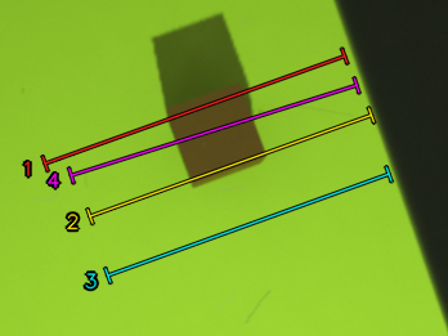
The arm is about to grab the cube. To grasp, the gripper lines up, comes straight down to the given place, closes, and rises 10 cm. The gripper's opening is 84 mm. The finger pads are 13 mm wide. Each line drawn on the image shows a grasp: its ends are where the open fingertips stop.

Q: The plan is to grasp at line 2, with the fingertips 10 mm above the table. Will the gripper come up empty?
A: No
